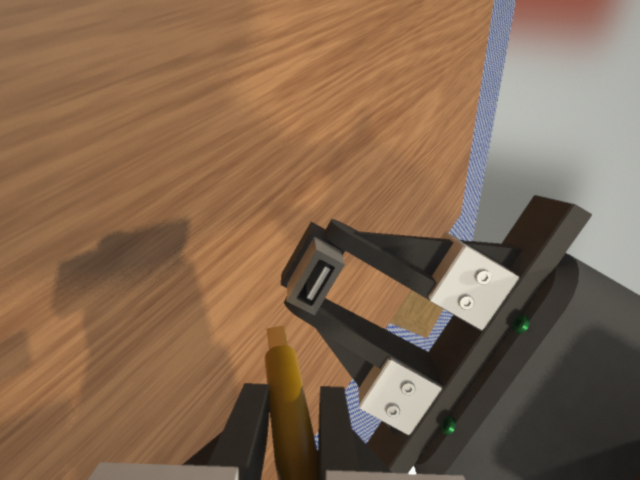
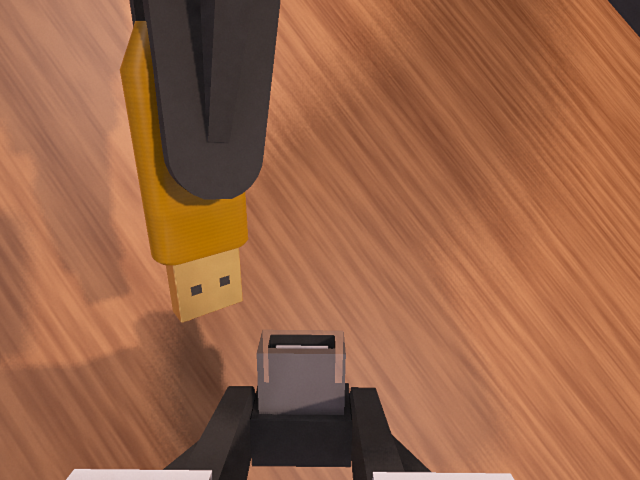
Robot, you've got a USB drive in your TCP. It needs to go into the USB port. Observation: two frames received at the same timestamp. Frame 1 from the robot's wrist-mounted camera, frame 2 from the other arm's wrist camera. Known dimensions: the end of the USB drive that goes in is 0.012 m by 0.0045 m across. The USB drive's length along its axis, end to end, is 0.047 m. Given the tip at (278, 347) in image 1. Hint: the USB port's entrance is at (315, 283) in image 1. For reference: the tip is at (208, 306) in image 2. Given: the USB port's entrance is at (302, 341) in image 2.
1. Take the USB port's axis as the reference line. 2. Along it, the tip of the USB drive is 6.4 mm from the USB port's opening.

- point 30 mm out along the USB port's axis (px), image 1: (322, 338)
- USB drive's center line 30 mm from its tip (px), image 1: (292, 434)
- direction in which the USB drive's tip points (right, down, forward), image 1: [-0.17, -0.31, 0.93]
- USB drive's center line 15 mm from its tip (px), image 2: (200, 233)
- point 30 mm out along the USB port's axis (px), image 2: (301, 182)
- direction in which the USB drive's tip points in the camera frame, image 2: [-0.01, 0.90, 0.43]
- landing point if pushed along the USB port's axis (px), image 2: (210, 337)
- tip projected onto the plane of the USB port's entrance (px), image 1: (279, 335)
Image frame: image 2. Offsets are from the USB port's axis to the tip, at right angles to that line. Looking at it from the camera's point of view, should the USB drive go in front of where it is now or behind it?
front
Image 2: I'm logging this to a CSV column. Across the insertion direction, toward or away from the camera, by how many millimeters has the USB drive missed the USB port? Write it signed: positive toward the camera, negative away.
-3.9
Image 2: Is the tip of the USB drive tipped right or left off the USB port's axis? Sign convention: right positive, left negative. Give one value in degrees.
1.0
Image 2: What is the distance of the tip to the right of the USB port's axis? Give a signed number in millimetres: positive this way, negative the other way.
-16.9
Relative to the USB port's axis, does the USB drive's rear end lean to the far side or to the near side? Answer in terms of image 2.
near side
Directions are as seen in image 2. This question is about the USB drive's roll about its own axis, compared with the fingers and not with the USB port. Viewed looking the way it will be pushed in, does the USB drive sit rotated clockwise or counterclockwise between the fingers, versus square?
counterclockwise
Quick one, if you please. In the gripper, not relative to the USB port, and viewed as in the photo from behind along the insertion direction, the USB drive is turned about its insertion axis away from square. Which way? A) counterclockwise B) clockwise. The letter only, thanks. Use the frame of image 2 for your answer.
A
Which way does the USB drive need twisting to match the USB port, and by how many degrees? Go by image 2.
Clockwise, 36.4°
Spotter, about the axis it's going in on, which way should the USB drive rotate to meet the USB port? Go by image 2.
Clockwise
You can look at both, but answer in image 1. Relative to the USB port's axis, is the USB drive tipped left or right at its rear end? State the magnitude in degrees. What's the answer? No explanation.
right, 6.9°
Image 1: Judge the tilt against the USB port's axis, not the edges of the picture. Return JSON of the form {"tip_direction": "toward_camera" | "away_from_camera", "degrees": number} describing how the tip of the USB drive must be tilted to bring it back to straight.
{"tip_direction": "away_from_camera", "degrees": 3.6}
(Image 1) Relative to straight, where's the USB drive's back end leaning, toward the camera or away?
It's leaning away from the camera.
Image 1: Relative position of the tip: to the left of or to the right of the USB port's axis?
left
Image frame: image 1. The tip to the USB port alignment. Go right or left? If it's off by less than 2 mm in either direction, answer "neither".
right
